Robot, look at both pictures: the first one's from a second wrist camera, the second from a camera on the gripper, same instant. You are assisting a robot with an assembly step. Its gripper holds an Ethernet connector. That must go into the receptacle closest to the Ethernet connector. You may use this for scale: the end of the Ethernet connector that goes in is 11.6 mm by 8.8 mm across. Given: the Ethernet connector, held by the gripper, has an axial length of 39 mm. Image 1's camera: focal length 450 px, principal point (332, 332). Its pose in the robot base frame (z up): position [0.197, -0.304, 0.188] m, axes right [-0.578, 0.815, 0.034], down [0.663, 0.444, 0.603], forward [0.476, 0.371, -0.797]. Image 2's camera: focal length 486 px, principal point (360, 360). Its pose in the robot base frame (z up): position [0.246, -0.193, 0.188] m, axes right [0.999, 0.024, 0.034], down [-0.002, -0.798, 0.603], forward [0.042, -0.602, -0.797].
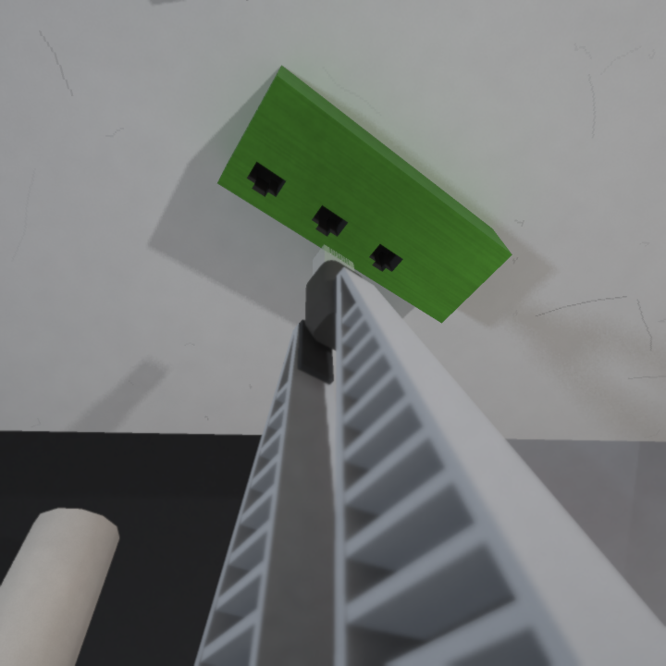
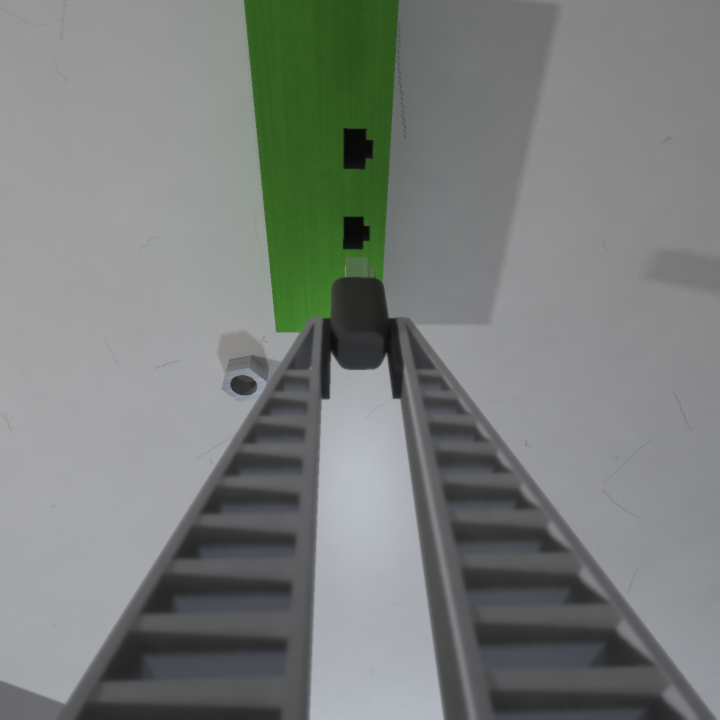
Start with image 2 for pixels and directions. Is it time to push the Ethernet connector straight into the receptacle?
Yes. It's lined up and straight, so push it straight in.
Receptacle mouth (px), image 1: (329, 221)
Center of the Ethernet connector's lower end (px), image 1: (333, 260)
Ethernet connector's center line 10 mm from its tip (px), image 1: (334, 276)
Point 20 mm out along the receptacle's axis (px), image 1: (331, 244)
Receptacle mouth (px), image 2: (353, 233)
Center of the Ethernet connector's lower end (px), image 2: (356, 274)
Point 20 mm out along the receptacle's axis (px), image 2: (354, 258)
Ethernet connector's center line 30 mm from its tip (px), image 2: (359, 330)
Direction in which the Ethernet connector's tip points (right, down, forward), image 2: [-0.03, -0.60, 0.80]
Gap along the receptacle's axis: 32 mm
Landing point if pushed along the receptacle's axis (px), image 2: (353, 232)
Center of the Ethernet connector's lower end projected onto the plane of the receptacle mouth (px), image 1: (330, 221)
